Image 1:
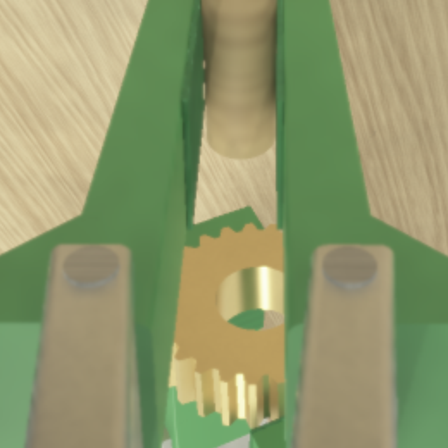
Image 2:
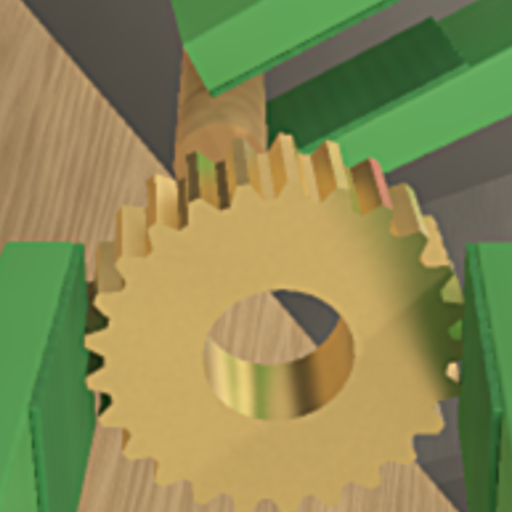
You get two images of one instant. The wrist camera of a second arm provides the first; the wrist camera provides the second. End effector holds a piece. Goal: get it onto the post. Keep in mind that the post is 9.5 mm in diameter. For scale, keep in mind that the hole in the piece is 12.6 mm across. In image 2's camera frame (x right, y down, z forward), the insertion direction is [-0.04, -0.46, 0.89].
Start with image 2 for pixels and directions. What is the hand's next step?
Tilt the piece's back end 3° left, pivoting on its leading end. Move the piece 4.7 mm left. Then guide it straight on.
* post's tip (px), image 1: (241, 135)
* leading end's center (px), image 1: (257, 297)
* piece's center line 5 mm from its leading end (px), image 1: (258, 320)
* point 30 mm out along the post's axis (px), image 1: (243, 283)
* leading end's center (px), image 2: (271, 302)
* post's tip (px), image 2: (220, 166)
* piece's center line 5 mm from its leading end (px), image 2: (275, 331)
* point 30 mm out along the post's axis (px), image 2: (217, 311)
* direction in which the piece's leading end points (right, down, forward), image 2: [-0.09, -0.46, 0.88]
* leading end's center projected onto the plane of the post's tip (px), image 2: (266, 167)
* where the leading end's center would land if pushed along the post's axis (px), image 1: (256, 156)

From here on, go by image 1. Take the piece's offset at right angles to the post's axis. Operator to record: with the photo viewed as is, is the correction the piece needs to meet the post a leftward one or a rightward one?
Leftward

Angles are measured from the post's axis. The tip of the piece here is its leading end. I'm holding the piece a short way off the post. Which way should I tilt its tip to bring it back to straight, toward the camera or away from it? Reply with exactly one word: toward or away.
toward

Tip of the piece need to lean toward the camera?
Yes
